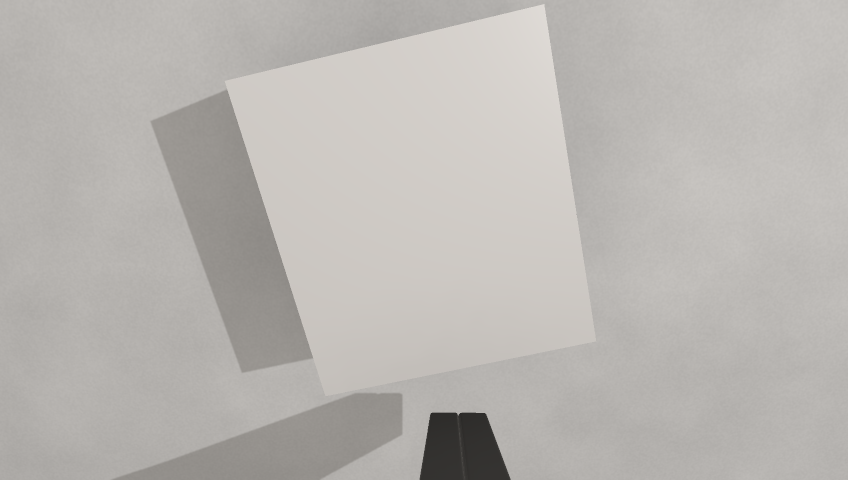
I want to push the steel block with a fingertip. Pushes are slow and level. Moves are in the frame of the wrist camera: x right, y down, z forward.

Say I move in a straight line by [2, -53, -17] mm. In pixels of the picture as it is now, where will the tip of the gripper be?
[468, 217]

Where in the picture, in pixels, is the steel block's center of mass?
[423, 199]

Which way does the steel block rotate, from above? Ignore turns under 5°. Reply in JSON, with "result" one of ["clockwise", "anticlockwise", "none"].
{"result": "anticlockwise"}

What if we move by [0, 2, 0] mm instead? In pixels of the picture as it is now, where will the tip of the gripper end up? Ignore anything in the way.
[455, 440]

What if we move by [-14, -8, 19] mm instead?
[405, 384]
